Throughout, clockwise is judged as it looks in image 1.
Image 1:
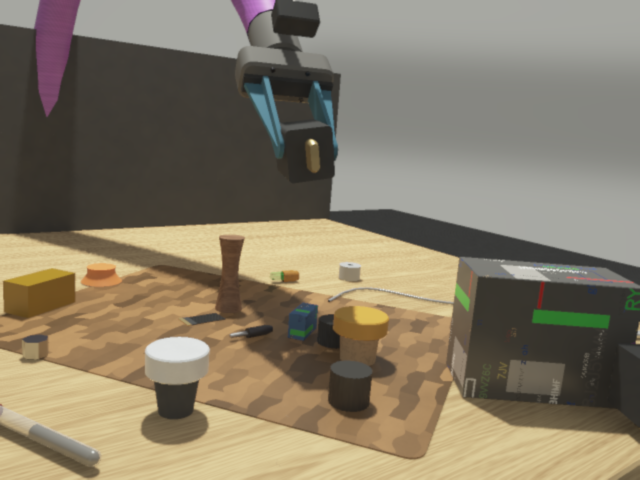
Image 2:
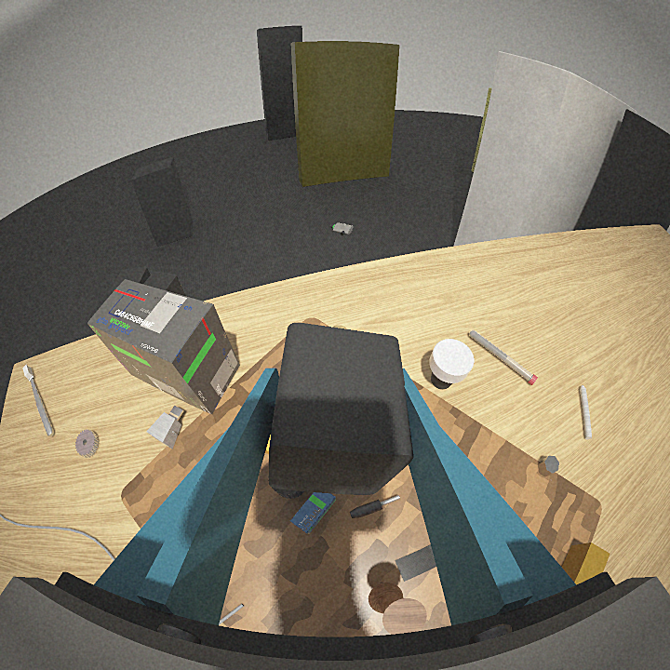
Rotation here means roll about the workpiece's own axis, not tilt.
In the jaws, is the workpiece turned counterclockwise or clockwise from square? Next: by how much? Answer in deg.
Counterclockwise, 10.4°
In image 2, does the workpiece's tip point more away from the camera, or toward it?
Away
